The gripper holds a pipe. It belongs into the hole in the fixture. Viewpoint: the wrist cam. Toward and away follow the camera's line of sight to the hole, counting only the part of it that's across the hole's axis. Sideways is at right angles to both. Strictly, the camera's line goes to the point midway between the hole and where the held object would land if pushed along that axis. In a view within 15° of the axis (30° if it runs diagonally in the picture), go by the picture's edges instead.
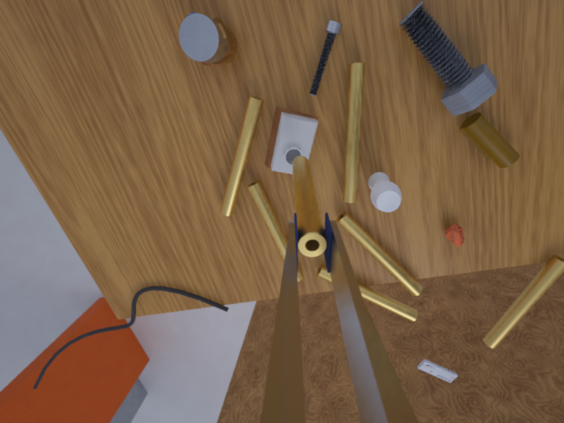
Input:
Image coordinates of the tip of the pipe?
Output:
[300, 163]

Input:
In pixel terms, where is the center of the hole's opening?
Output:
[293, 157]

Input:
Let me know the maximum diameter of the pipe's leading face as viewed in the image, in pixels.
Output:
17 px

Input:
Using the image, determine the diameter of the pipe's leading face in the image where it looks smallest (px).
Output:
16 px

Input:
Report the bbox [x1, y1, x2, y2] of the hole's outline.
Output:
[285, 149, 301, 164]

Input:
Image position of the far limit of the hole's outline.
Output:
[296, 163]

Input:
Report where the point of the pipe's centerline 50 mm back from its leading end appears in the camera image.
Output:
[303, 187]

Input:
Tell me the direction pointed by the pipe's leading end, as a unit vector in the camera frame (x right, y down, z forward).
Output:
[0.01, -0.46, 0.89]

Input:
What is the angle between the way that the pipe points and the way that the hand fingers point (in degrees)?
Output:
0.0°

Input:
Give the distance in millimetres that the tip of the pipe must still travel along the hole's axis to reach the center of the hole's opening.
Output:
Unclear from this far: about 16 to 43 mm. A closer look would settle it.

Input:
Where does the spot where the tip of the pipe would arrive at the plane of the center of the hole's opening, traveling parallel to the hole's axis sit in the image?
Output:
[296, 156]

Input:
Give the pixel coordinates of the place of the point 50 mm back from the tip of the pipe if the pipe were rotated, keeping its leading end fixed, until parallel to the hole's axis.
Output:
[312, 186]
